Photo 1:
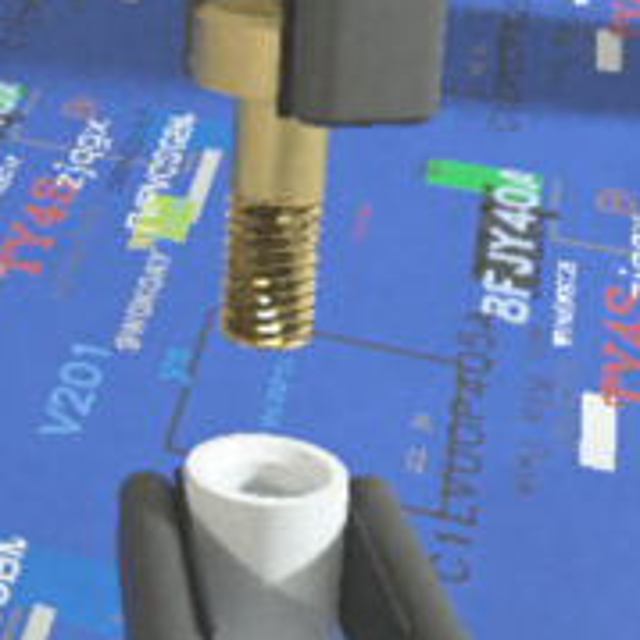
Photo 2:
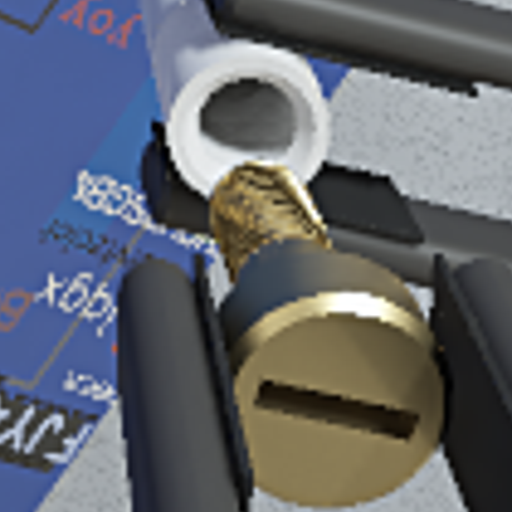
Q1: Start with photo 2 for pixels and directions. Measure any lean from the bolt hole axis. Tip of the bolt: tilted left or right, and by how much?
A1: Left by 2°
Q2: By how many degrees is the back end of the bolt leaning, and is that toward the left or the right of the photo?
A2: 2°, toward the right.
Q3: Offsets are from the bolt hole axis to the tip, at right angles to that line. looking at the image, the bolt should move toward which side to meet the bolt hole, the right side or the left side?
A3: the right side
